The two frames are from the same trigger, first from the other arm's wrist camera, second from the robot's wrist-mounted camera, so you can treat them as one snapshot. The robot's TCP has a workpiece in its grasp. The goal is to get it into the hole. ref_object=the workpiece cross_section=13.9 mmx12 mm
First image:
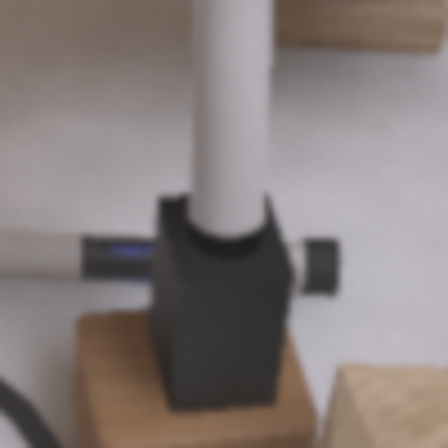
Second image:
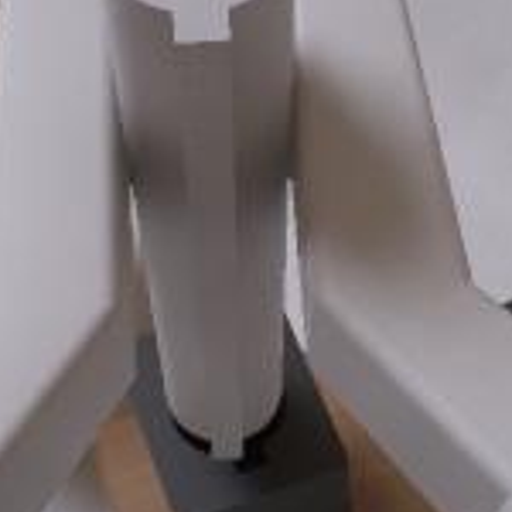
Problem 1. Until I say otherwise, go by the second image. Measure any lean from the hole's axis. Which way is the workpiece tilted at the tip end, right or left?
Left
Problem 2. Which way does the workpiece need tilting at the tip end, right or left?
Right
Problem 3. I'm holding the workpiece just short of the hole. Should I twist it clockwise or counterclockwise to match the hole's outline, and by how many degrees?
Counterclockwise, 16 degrees.
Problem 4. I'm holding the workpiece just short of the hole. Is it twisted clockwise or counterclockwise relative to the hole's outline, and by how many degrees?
Clockwise, 16 degrees.
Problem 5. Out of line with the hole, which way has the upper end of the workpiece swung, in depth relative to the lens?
Toward the lens
